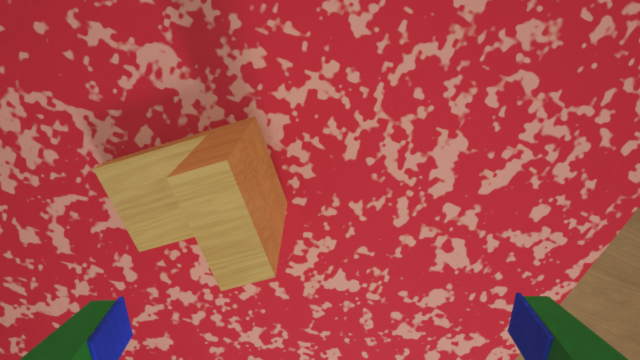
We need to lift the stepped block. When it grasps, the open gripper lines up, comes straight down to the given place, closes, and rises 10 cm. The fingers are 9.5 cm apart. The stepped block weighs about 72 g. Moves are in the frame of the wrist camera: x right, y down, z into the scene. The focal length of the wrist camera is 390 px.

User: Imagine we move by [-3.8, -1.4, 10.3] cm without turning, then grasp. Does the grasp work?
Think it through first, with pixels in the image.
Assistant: Open fingertips: [153, 217] and [339, 216]
Their height above the table: 2.1 cm
Way in: clear.
The fingers overlap it by 4.7 cm from their tips.
Width at the pads: 2.5 cm
Once gripped, the pads press on it about 5° from head-on.
Weight: about 72 g
Center of mass: [218, 193], 2.5 cm horizontally from the middle of where it's gripped
The pads can hold that.
Answer: Yes.

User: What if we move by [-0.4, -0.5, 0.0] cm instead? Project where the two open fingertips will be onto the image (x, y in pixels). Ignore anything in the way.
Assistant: [113, 295] and [496, 291]

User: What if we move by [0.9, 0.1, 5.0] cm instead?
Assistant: [217, 273] and [469, 270]
